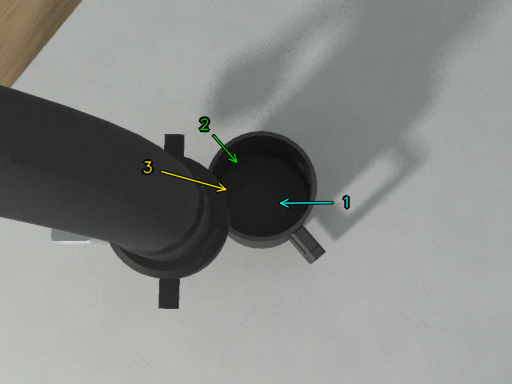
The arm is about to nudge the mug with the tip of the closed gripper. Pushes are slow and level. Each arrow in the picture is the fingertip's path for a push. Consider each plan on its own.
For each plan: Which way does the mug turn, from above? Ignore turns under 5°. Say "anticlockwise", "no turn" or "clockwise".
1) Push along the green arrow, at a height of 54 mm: no turn
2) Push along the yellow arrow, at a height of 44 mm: no turn
